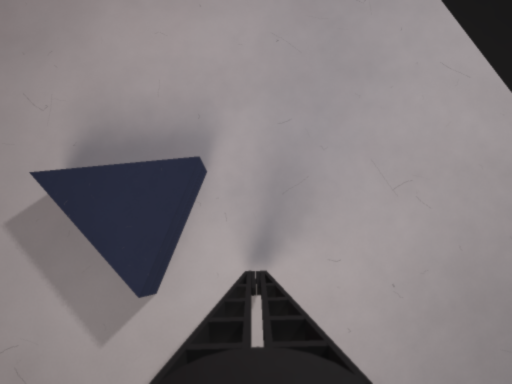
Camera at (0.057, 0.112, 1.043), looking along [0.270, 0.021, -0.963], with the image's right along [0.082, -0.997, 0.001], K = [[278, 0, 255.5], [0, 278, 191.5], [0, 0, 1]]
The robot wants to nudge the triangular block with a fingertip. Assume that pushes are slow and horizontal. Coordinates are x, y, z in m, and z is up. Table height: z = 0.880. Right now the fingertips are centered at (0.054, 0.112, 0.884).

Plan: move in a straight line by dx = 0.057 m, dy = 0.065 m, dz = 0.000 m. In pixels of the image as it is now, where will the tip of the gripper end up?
(157, 167)

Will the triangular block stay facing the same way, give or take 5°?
No.

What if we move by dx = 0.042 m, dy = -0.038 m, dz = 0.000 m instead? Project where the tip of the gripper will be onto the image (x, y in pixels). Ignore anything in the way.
(325, 204)
